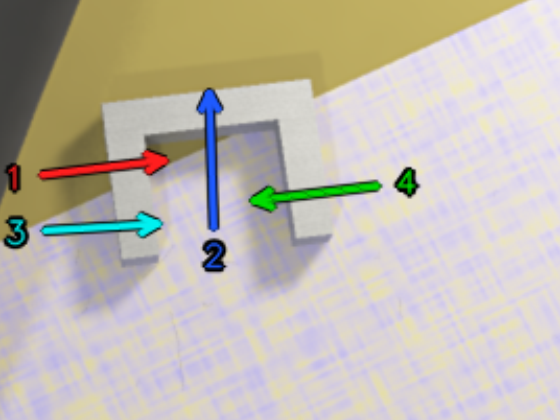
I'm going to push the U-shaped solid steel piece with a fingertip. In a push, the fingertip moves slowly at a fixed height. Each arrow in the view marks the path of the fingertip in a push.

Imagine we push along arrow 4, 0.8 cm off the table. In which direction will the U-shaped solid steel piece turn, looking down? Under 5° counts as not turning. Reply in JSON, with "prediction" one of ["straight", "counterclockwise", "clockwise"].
{"prediction": "clockwise"}
